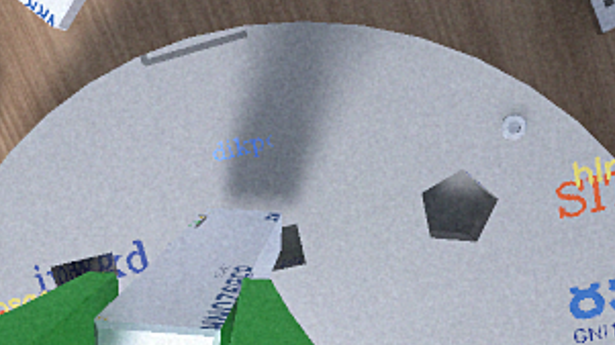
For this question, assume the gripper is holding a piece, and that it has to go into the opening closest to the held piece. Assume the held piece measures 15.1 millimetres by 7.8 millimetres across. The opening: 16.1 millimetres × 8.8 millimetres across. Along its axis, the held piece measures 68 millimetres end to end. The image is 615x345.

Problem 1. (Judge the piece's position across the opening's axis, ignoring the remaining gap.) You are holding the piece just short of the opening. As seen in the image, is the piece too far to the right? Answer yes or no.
No
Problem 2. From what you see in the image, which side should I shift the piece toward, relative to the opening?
The right
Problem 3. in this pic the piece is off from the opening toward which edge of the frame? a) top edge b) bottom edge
a
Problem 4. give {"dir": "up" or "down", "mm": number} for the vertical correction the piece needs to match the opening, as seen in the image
{"dir": "down", "mm": 6.3}
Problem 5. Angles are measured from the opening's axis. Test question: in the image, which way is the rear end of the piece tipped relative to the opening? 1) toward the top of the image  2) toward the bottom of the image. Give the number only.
2
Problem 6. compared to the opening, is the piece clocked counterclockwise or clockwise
clockwise
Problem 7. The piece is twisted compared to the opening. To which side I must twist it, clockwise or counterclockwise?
Counterclockwise
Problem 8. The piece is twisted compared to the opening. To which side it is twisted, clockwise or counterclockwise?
Clockwise
